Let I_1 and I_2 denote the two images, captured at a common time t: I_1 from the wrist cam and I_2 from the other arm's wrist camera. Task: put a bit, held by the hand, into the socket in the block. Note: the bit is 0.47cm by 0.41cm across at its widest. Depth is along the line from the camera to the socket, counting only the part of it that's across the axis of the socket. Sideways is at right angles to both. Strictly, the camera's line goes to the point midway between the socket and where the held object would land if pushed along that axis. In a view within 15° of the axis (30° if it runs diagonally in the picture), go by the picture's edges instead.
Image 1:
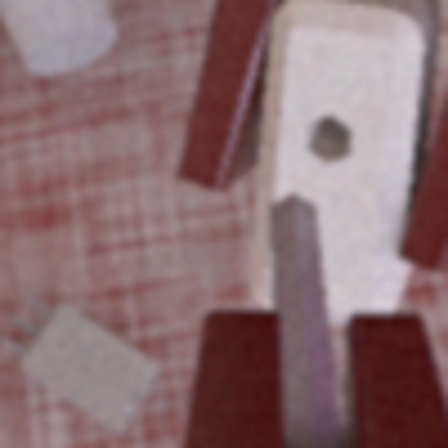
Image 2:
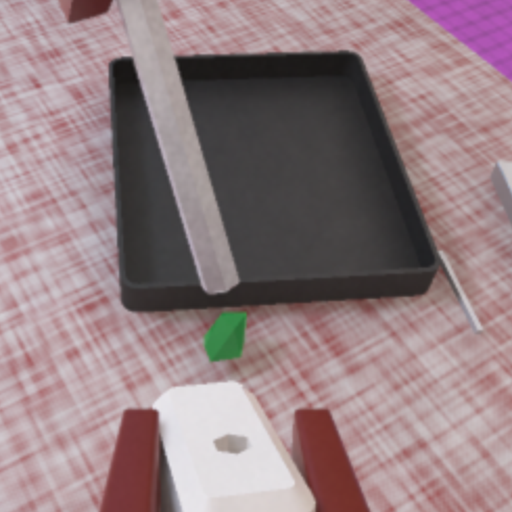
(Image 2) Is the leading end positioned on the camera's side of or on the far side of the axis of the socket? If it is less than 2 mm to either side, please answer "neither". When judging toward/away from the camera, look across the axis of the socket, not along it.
neither

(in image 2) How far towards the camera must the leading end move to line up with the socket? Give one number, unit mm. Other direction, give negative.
-0.5

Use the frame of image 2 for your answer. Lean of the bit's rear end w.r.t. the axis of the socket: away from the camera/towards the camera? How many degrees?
Towards, 3°

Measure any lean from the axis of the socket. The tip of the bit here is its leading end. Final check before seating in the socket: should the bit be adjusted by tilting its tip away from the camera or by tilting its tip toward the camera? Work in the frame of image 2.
It should be adjusted by tilting its tip 3° toward the camera.

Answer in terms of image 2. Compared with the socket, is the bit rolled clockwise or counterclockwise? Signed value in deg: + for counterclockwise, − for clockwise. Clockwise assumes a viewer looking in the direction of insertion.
4

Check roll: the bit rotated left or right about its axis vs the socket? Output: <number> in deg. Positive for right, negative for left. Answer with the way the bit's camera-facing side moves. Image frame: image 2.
4

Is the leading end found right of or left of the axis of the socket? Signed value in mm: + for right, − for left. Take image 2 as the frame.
-1.0

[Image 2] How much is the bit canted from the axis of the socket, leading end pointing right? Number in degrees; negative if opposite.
15

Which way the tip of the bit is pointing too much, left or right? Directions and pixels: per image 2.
It points too much to the right.
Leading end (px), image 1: x=292, y=216
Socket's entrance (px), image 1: x=329, y=139
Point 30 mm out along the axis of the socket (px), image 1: x=254, y=258
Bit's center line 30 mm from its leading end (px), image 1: x=306, y=394
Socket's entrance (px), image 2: x=232, y=443
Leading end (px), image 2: x=221, y=286
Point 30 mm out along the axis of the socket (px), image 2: x=228, y=210
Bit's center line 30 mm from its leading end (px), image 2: x=148, y=42
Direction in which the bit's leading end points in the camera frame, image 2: [0.28, 0.94, 0.21]
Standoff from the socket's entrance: 20.7 mm
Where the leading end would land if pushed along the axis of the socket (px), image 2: x=224, y=445
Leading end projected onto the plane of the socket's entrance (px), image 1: x=339, y=138
